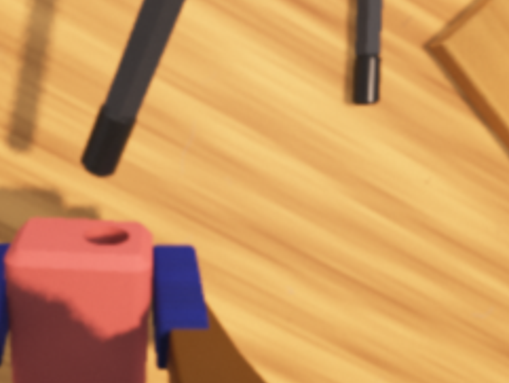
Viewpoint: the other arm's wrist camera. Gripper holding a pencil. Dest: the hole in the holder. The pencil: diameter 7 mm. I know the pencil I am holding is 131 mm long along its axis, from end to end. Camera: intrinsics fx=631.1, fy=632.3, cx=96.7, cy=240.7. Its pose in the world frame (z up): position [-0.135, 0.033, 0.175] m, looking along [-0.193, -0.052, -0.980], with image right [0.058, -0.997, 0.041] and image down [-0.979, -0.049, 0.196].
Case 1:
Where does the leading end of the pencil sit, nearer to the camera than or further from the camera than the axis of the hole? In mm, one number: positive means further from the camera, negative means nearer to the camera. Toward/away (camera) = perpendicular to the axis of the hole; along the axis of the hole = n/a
5.7
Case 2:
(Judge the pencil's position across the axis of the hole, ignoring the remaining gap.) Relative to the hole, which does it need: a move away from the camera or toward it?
toward
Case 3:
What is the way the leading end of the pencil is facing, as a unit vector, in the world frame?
[-0.86, 0.26, -0.43]
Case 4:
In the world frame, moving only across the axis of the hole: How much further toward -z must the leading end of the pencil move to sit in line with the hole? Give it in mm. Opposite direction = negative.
-5.6
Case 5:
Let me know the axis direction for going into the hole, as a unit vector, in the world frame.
[-0.97, -0.06, -0.24]
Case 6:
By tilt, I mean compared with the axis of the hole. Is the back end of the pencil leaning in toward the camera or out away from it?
toward
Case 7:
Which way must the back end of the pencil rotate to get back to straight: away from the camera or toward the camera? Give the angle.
Away from the camera, 12°
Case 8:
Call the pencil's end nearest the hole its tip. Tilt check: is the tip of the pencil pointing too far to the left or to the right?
left
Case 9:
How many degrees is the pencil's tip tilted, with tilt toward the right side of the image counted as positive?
-19°
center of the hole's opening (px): [106, 235]
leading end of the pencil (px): [96, 169]
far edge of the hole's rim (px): [106, 226]
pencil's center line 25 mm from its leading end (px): [146, 43]
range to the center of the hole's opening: 11.6 cm
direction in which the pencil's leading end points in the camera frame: [-0.33, 0.75, 0.58]
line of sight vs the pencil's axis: 61°
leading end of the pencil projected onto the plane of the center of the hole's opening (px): [95, 223]
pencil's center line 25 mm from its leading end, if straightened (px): [97, 27]
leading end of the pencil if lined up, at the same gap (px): [107, 180]
